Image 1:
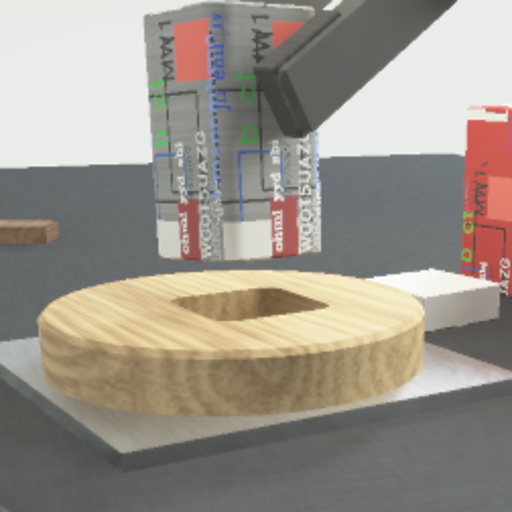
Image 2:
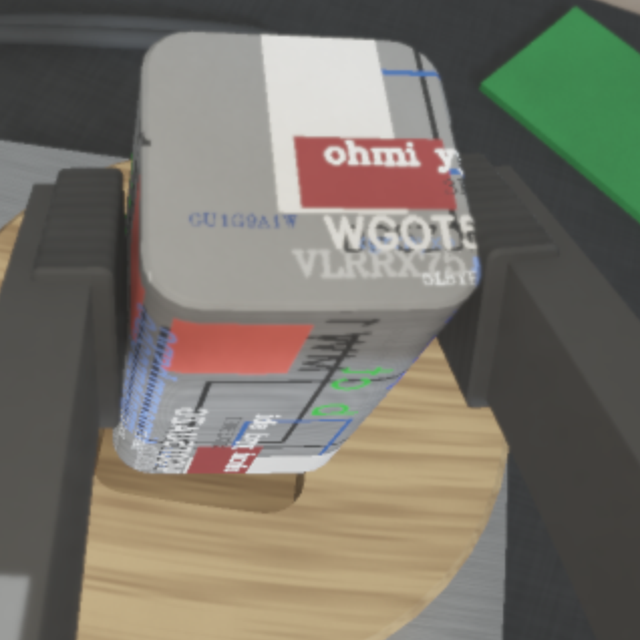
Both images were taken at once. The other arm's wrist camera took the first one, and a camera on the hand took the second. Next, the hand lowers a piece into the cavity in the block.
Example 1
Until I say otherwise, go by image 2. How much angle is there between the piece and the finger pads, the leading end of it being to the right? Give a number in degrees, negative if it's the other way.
-6
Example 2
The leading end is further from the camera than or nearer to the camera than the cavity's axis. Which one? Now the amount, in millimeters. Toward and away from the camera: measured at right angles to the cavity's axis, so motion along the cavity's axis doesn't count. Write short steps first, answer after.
Image 2: leading end at (223, 370), cavity at (207, 406)
Image 1: leading end at (240, 255), cavity at (248, 303)
Let g be the gap along the axis, d the offset away from image 2's camera, and s the offset to the right in image 2
s ≈ 1.7 mm
In image 2 it looks 6.6 mm out along the axis: 0.36 g + 0.93 d - 0.01 s = 6.6
In image 1 it looks 14.1 mm out along the axis: 0.98 g - 0.09 d + 0.18 s = 14.1
Solving: g = 14.2 mm, d = 1.6 mm
=> Further, 1.6 mm
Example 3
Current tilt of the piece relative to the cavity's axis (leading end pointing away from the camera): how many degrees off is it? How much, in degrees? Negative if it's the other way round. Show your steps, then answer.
If it were straight, the piece would be seen about 24° from end-on
It's seen about 23° from end-on
Its top leans 24 - 23 = 1° nearer to the camera, so its leading end points further from the camera
=> +1
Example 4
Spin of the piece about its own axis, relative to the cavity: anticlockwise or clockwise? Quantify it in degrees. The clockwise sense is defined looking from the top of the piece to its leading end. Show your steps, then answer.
Across its leading end, its midline runs from (117, 368) to (325, 370)
Matched to the cavity, that would run from (119, 352) to (325, 386)
So it's rolled about 10° anticlockwise
=> Anticlockwise, 10°
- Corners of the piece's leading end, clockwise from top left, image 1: (154, 257), (251, 247), (326, 252), (227, 263)
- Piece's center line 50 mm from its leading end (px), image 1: (231, 75)
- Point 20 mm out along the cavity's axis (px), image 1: (246, 235)
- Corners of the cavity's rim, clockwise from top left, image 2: (123, 302), (319, 328), (300, 517), (83, 486)
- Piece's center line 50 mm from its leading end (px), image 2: (280, 229)
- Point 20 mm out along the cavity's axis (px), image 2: (214, 364)
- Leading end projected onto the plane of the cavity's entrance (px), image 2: (218, 400)
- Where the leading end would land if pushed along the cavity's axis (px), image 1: (241, 302)
